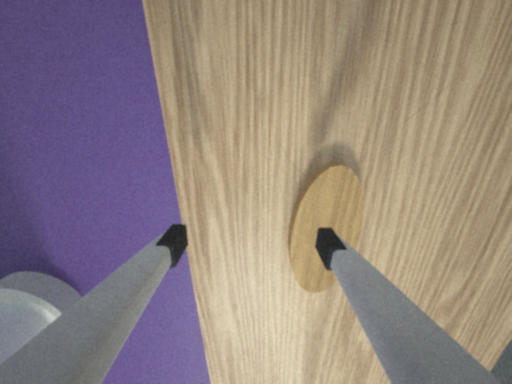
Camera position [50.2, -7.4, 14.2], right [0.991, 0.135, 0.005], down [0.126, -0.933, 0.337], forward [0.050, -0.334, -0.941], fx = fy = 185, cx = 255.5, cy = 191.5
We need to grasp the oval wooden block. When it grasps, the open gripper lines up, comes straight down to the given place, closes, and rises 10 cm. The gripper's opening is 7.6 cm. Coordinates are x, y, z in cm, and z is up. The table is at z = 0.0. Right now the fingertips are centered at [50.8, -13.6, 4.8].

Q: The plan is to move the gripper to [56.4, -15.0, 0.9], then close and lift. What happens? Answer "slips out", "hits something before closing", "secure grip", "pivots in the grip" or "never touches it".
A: secure grip

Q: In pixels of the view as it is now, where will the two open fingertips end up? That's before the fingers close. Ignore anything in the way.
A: [271, 230] and [362, 232]

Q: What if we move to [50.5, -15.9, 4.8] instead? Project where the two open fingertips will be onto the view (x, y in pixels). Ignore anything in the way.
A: [181, 265] and [301, 268]

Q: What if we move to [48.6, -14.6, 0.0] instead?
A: [180, 211] and [270, 213]
